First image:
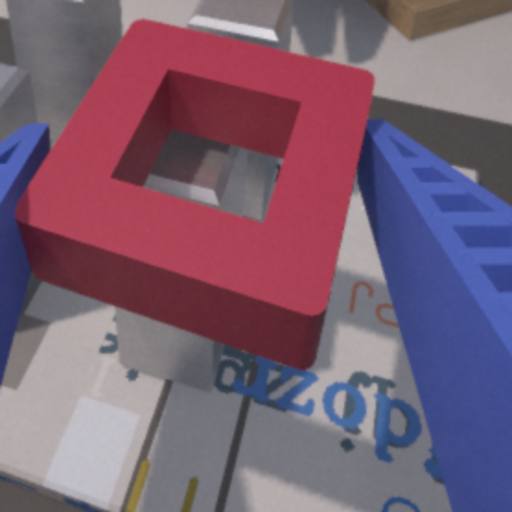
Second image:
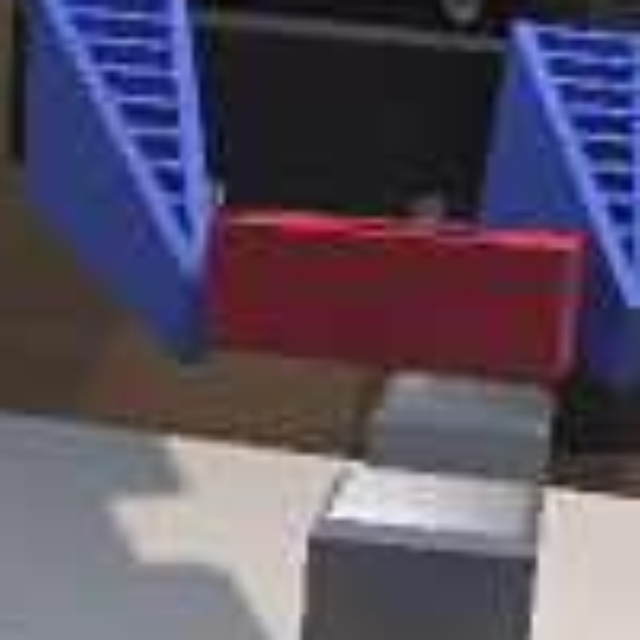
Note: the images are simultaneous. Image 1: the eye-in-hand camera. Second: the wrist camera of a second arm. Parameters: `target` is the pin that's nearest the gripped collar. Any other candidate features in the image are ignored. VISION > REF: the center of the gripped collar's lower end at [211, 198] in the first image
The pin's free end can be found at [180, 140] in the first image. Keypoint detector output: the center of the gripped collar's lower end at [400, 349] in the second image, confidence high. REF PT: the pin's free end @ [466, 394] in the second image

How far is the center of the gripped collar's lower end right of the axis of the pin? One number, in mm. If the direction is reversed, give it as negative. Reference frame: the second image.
-7.8
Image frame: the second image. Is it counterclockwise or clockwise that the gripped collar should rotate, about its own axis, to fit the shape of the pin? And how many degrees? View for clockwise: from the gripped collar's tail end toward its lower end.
2° counterclockwise
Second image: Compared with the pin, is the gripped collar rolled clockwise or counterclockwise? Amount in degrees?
2° clockwise
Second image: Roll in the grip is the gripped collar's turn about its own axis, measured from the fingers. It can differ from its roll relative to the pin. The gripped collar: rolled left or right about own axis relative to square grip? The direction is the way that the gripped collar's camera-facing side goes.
Left
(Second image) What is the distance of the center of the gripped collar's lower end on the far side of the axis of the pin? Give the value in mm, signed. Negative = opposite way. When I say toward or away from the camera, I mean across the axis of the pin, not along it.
11.9
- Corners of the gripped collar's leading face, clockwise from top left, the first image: [141, 75], [364, 132], [312, 375], [26, 276]
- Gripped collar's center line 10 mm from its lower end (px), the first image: [210, 155]
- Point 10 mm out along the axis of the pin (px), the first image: [179, 94]
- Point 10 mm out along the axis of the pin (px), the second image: [473, 304]
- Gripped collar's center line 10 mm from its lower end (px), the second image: [407, 262]
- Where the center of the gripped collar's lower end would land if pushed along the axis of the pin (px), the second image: [399, 366]
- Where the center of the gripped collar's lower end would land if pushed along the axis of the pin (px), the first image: [210, 207]
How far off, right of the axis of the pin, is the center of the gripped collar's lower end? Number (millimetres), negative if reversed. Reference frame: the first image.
4.9
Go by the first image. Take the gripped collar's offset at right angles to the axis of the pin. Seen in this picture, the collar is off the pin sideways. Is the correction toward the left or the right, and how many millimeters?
Toward the left, 4.9 mm
